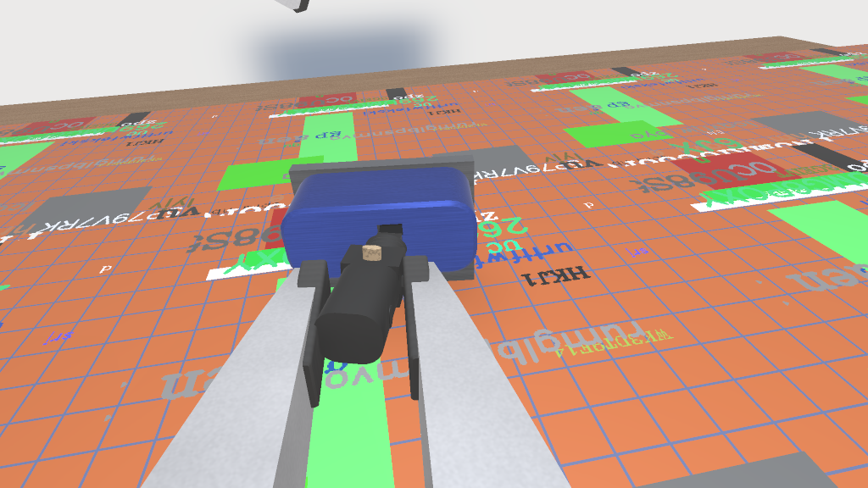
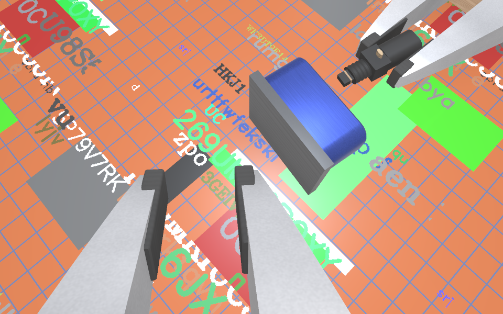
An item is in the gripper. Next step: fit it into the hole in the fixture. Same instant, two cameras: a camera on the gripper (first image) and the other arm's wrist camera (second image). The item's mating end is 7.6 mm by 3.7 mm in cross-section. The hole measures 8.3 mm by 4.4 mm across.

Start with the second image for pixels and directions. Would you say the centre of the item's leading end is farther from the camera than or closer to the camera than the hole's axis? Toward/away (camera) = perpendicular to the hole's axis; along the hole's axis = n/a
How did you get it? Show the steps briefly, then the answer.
The second image: leading end at (340, 80), hole at (326, 93)
The first image: leading end at (390, 238), hole at (390, 230)
Let g be the gap along the axis, d the offset away from the second image's camera, and s the offset downward in the second image
s ≈ -1.9 mm
In the second image it looks 10.5 mm out along the axis: 0.89 g - 0.45 d = 10.5
In the first image it looks 2.4 mm out along the axis: 0.52 g + 0.75 d + 0.42 s = 2.4
Solving: g = 10.3 mm, d = -2.9 mm
=> Closer
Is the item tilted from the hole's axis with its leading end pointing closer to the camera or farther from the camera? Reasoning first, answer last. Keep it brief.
Leading end at (340, 80)
50 mm back along its center line: (412, 42)
If it were straight, that would be at (403, 41)
The difference has a component of 8.6 px closer to the camera
At about 1.21 px/mm, that's 8.6 / 1.21 = 7.1 mm
Its tail end leans asin(7.1 / 50) = 8° that way, so its leading end points farther from the camera
=> Farther
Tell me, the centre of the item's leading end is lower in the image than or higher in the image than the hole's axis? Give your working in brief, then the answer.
Leading end at (340, 80), hole at (326, 93)
Gap along the axis ≈ 10.4 mm
Pushed straight in, it lands at (326, 89)
Its miss has a component of 3.2 px up in the image
Scale that way ≈ 1.7 px/mm
Offset = 3.2 / 1.7 = 1.9 mm
=> Higher
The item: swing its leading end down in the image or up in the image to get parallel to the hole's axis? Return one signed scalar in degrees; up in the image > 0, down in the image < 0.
-4
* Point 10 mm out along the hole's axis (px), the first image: (388, 246)
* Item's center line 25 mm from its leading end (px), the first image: (373, 279)
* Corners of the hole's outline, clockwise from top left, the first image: (376, 225), (402, 223), (403, 235), (378, 236)
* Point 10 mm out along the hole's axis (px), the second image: (339, 85)
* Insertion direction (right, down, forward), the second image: [-0.82, 0.53, -0.20]
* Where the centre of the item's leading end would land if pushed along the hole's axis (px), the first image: (391, 221)
